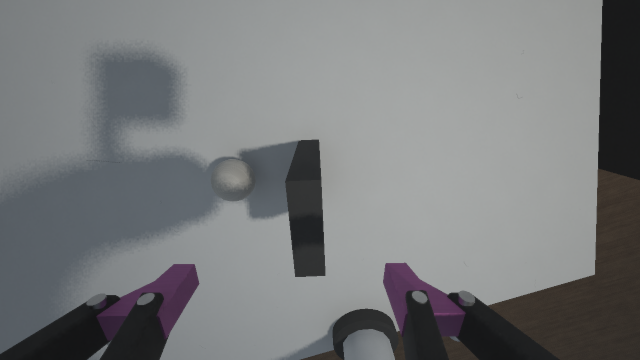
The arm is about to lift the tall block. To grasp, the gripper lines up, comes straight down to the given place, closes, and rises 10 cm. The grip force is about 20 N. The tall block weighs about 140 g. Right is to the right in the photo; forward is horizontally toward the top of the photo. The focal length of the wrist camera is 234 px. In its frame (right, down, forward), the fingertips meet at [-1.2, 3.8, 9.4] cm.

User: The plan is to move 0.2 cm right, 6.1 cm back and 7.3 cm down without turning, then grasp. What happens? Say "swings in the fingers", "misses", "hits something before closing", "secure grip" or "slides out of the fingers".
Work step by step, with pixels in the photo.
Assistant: Open fingertips: [258, 267] and [353, 266]
Their height above the table: 8.8 cm
Way in: clear.
Between the pads: nothing. They close 0.8 cm to the side of it.
Answer: misses

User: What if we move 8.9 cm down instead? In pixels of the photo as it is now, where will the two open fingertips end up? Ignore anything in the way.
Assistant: [252, 187] and [352, 187]

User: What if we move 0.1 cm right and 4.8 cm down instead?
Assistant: [237, 214] and [364, 214]
